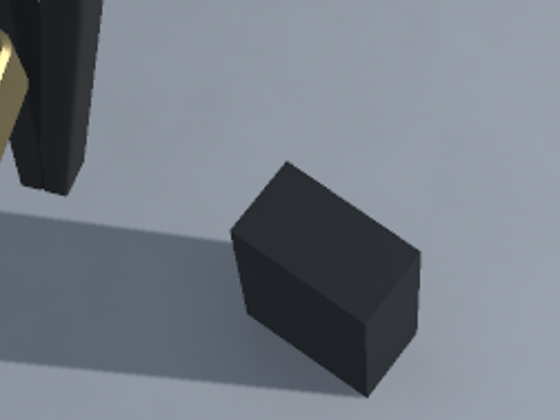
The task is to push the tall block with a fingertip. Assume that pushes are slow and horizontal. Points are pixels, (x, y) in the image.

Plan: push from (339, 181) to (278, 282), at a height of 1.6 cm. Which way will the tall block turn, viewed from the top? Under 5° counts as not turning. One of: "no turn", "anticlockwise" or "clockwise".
anticlockwise
